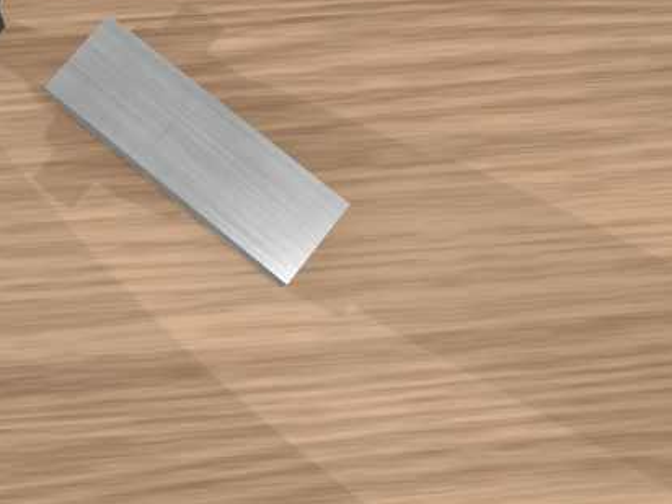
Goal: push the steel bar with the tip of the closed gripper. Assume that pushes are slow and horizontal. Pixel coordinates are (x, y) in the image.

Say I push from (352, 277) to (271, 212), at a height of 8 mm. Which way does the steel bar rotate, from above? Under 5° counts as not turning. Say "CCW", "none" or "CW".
none
